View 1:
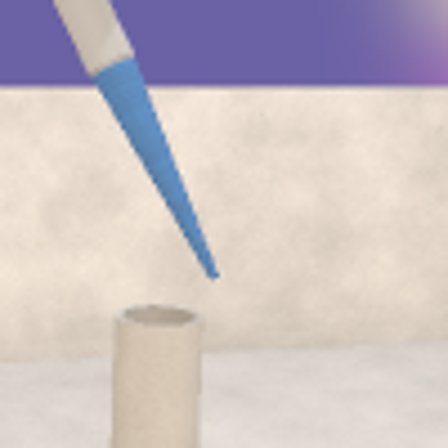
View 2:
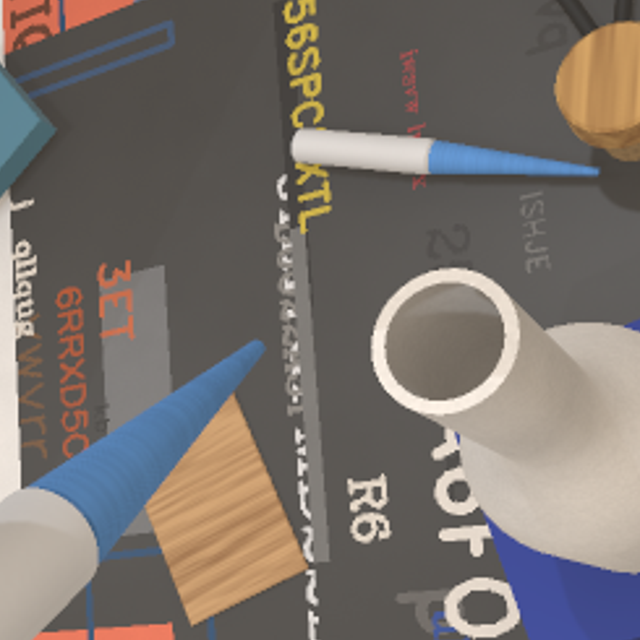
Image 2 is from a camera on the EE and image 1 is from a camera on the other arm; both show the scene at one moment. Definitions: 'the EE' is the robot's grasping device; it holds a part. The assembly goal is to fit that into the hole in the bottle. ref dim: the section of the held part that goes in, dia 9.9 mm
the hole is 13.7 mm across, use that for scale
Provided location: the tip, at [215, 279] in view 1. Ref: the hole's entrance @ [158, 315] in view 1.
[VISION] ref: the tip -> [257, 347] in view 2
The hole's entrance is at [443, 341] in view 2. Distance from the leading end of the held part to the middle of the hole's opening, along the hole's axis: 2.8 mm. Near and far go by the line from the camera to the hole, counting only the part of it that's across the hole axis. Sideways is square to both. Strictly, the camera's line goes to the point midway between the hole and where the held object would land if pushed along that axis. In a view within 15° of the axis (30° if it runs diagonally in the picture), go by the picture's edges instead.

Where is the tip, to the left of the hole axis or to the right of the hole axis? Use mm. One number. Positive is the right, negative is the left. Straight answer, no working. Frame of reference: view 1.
10.8
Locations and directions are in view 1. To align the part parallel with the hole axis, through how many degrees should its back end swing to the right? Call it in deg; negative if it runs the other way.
28
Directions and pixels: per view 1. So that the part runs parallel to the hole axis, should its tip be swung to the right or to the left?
left
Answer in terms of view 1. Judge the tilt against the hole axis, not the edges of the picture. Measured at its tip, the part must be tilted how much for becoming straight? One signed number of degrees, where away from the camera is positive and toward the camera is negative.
+17°
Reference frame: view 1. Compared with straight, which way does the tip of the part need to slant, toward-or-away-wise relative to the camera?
Away from the camera
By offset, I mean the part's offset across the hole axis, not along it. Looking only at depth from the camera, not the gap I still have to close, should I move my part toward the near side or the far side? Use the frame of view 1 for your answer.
Toward the near side.
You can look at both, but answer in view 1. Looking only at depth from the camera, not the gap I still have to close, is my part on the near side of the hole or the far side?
It's on the far side.
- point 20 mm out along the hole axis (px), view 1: [162, 211]
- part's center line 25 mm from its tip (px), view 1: [162, 168]
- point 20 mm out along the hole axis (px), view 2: [384, 298]
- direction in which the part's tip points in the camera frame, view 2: [0.47, -0.45, 0.76]
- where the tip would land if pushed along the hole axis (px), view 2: [267, 352]
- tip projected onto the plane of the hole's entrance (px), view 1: [214, 292]
